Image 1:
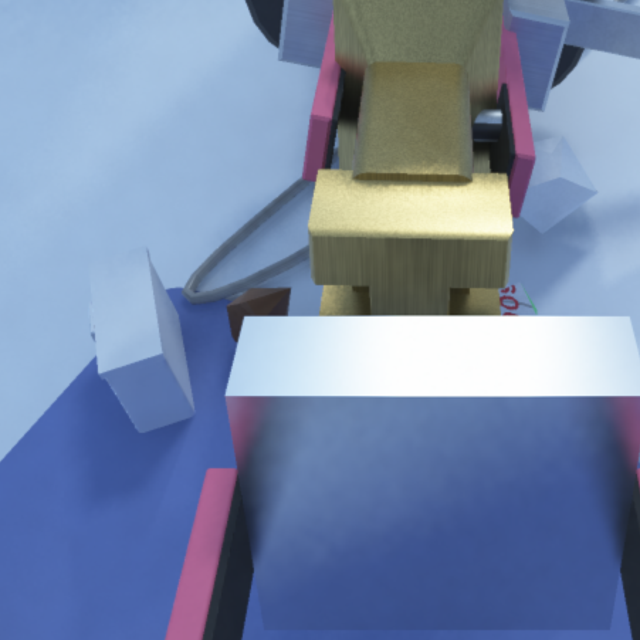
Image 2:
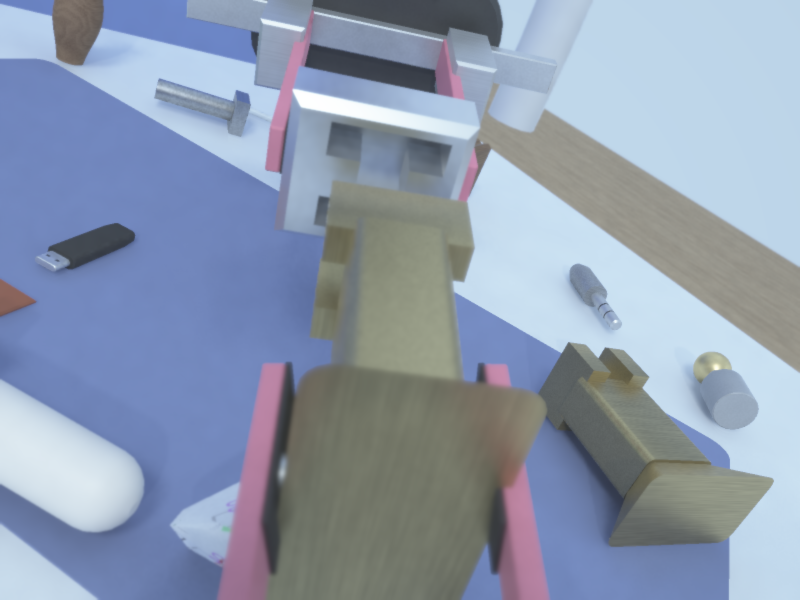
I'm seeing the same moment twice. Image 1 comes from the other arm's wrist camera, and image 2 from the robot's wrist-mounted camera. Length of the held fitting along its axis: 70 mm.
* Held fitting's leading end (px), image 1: x=409, y=318
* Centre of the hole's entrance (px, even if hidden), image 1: x=421, y=426
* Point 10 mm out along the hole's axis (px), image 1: x=422, y=377
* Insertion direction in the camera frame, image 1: [0.00, 0.63, -0.77]
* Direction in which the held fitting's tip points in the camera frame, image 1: [0.00, 0.63, -0.77]
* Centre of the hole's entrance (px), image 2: x=380, y=186
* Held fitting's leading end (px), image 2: x=388, y=243
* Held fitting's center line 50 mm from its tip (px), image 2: x=388, y=413
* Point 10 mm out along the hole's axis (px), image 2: x=380, y=208
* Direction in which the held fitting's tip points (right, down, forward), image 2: [-0.01, -0.62, 0.78]
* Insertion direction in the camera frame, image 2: [-0.01, -0.62, 0.78]
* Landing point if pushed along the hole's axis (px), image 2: x=388, y=188
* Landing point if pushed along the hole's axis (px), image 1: x=405, y=427
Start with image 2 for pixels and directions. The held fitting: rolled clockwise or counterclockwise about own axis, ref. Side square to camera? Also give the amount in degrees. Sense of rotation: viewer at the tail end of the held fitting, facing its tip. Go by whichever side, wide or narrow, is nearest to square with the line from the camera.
Clockwise, 10°
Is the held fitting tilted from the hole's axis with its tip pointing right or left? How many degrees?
0°
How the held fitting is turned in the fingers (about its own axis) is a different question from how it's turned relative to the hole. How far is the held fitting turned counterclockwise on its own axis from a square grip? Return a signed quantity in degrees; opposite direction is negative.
-10
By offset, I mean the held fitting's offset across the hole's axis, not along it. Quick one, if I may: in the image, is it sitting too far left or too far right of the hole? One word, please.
right
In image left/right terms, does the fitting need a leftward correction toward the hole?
Yes
